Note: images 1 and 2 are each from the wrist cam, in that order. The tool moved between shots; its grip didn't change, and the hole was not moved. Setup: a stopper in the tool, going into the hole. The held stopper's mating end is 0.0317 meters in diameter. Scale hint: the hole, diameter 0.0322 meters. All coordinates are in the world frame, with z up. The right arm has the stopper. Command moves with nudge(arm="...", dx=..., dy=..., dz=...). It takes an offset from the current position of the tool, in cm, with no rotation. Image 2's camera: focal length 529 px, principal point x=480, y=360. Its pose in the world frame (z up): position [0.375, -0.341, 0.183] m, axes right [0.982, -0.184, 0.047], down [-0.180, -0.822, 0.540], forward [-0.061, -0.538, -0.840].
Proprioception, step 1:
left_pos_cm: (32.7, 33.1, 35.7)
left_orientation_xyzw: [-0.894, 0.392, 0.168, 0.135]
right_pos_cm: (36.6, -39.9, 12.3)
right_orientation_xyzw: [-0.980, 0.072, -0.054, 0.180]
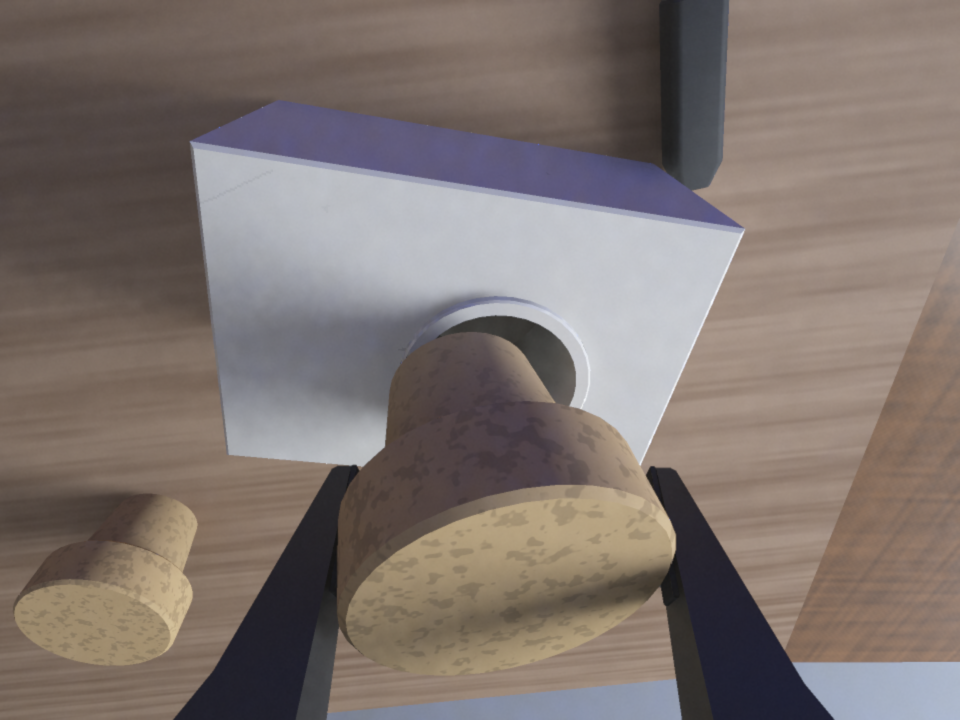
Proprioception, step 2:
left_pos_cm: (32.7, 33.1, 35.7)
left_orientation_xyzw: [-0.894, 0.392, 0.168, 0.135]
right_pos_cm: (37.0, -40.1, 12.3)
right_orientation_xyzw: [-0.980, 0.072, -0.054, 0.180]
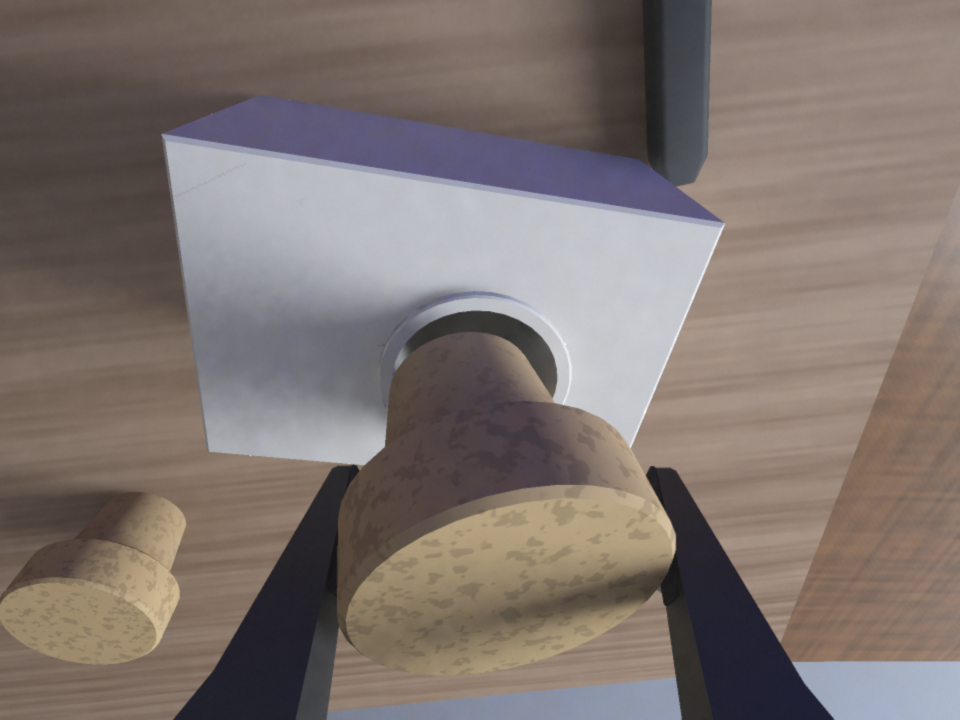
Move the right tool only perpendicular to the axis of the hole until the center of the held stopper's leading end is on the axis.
nudge(arm="right", dx=0.2, dy=-0.2, dz=0.0)

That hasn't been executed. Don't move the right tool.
nudge(arm="right", dx=0.0, dy=0.0, dz=0.0)
